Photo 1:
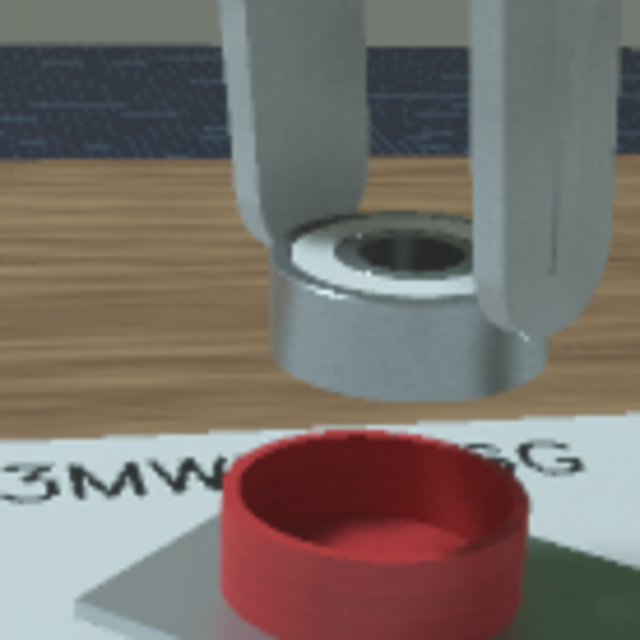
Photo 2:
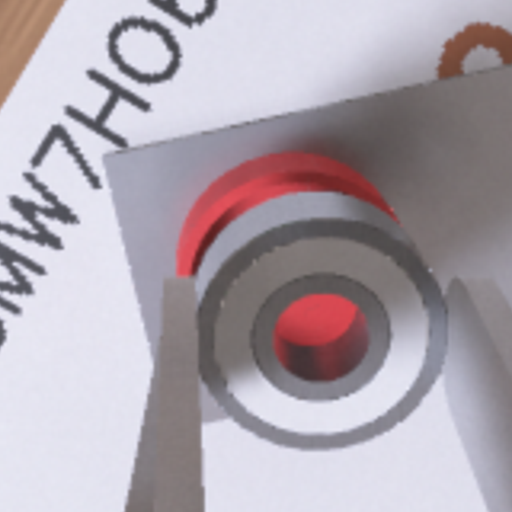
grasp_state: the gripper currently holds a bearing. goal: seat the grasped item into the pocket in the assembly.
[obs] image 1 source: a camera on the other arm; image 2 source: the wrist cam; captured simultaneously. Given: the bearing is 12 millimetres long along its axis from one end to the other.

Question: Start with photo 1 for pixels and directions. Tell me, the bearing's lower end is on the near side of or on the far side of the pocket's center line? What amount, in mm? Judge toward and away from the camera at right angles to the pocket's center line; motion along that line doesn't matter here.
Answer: Far side, 3.0 mm
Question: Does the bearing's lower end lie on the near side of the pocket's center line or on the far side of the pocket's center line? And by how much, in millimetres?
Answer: Far side, 3.0 mm
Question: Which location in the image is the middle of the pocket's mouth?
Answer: (375, 490)
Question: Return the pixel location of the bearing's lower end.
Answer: (407, 346)
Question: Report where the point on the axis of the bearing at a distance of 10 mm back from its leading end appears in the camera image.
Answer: (411, 271)
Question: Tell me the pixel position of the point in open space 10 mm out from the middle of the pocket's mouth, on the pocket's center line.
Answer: (380, 419)
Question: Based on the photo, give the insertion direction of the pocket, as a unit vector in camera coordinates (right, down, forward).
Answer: [-0.05, 0.92, 0.39]
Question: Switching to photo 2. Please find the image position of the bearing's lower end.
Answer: (311, 304)
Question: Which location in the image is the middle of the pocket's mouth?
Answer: (296, 287)
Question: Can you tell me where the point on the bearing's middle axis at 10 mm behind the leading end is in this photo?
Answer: (319, 332)
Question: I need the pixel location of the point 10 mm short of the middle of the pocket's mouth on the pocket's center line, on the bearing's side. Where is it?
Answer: (303, 309)
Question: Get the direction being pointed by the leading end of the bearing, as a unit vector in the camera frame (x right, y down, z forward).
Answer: [0.00, -0.30, 0.96]
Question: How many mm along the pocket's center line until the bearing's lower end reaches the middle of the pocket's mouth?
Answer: 19.0 mm
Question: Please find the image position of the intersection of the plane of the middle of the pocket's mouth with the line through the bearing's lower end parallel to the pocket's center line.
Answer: (298, 264)
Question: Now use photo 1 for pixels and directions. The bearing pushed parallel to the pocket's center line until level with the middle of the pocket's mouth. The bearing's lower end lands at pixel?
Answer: (397, 482)
